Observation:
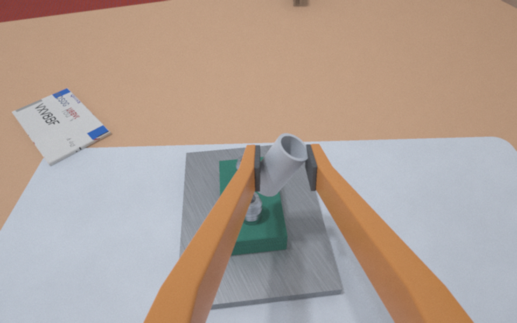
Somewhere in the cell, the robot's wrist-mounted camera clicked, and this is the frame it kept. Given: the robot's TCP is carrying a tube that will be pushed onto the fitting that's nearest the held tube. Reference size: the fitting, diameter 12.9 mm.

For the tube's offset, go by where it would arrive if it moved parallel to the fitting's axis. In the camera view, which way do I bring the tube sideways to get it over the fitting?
To the left
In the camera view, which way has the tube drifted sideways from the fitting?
To the right
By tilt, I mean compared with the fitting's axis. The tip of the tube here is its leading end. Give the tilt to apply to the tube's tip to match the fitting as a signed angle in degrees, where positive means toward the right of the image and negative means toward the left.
+27°
